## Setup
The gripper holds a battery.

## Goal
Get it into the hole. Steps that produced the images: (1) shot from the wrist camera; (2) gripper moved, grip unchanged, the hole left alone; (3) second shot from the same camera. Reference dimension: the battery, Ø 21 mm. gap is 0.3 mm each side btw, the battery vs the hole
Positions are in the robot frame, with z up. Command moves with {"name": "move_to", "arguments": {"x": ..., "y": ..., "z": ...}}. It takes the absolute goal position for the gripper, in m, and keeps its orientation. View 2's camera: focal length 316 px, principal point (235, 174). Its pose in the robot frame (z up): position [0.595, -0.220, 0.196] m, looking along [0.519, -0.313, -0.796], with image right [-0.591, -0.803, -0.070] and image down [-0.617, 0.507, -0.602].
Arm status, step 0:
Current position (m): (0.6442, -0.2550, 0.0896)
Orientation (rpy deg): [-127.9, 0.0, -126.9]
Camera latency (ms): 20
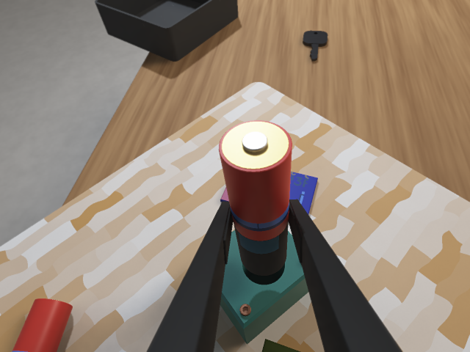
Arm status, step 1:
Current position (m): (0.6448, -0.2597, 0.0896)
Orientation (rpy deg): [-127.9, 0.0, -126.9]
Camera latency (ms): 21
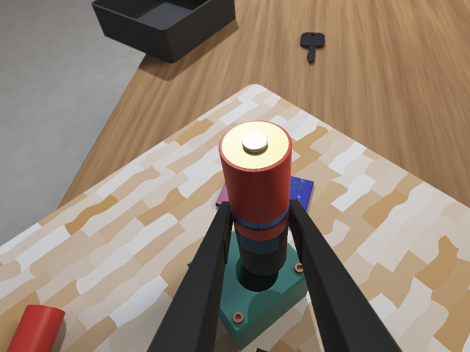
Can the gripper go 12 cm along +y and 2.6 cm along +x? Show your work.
Now at (0.6448, -0.2597, 0.0896)
Move by (0.0260, 0.1200, 0.0000)
x: 0.6448 + 0.0260 = 0.6708
y: -0.2597 + 0.1200 = -0.1397
z: 0.0896 + 0.0000 = 0.0896
Answer: {"name": "move_to", "arguments": {"x": 0.6708, "y": -0.1397, "z": 0.0896}}
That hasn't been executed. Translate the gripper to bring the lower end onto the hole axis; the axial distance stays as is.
{"name": "move_to", "arguments": {"x": 0.6460, "y": -0.2566, "z": 0.0896}}
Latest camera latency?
21 ms
